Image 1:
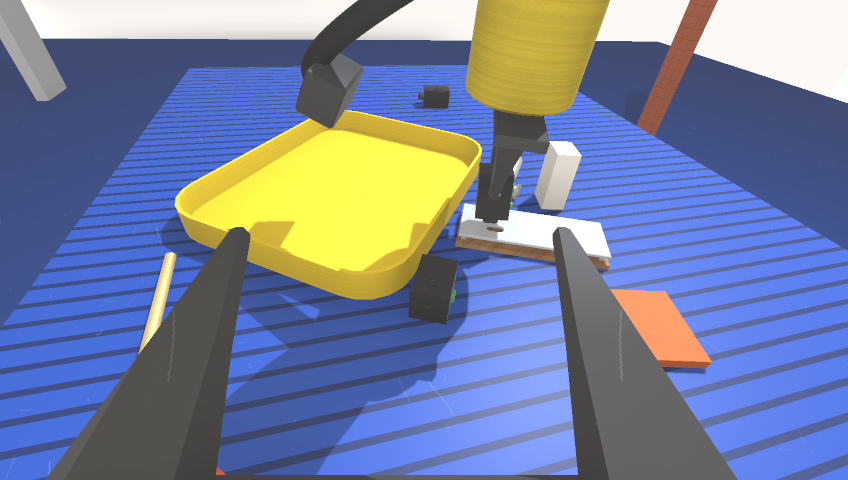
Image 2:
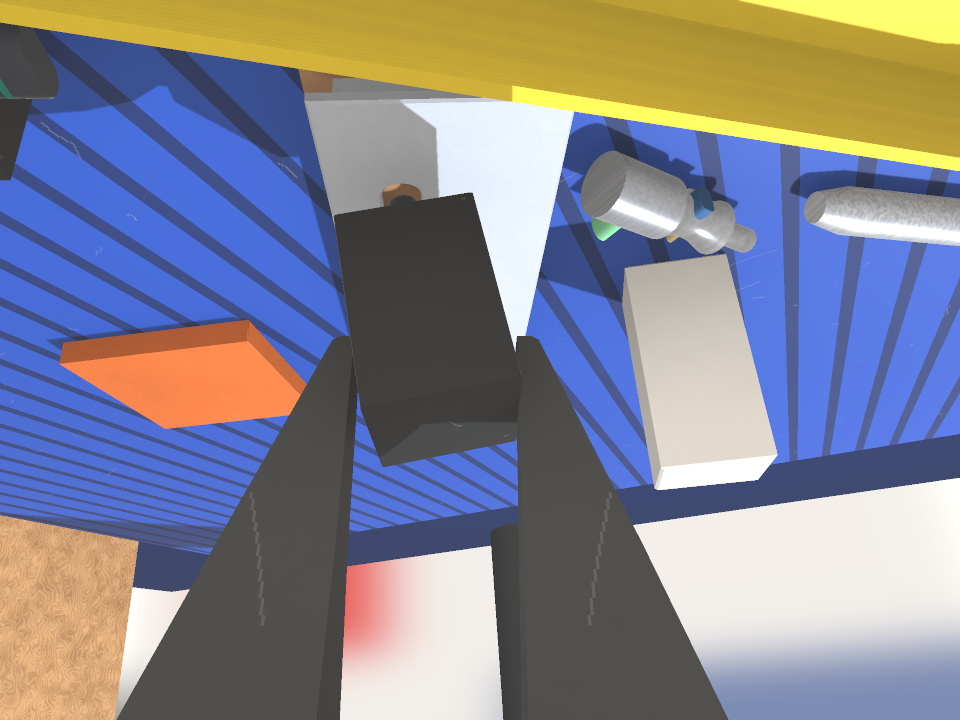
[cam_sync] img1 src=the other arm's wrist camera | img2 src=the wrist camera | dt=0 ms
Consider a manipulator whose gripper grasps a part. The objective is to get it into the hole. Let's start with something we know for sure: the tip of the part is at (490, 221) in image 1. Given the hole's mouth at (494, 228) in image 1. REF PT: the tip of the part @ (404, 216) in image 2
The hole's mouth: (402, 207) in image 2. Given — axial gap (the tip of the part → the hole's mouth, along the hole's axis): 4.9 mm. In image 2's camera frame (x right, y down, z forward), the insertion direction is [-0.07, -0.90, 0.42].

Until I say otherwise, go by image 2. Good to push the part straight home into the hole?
No. Swing the part's rear end 8° left and 4° farther from the camera, pivoting on its tip. Turn it 2° clockwise, as seen from its rear end. Move the part 4.2 mm farther from the camera. Then guide it straight in.
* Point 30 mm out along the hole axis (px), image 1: (503, 191)
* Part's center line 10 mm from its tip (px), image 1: (491, 208)
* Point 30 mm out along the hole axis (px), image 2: (406, 366)
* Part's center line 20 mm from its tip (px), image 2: (424, 317)
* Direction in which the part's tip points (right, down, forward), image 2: [-0.20, -0.86, 0.47]
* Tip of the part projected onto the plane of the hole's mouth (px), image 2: (403, 192)
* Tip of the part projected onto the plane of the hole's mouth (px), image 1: (488, 227)
